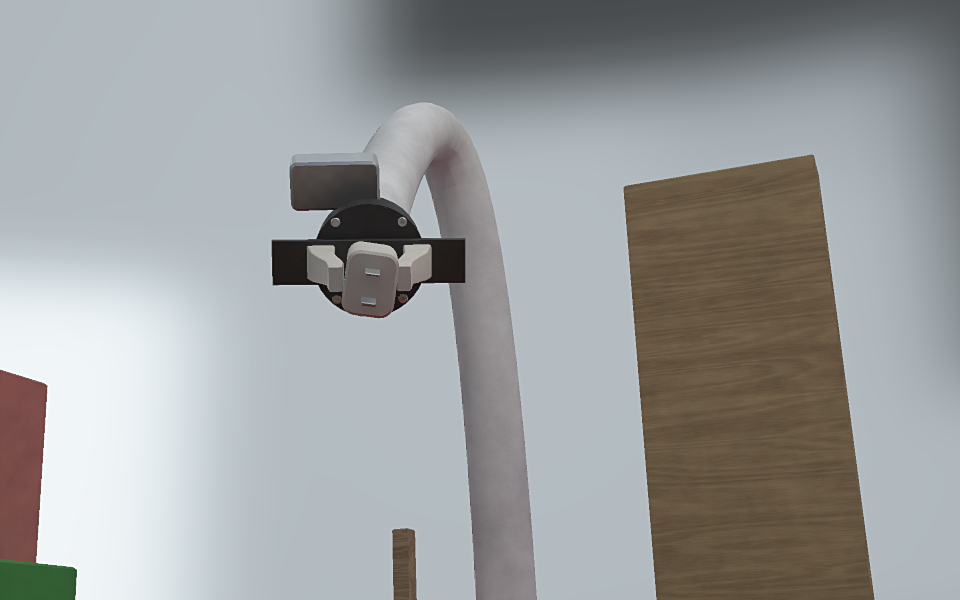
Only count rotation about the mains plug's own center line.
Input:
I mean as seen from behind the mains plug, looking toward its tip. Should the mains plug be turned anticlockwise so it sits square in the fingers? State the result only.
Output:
no

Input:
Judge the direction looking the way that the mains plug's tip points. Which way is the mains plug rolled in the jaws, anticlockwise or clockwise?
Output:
anticlockwise
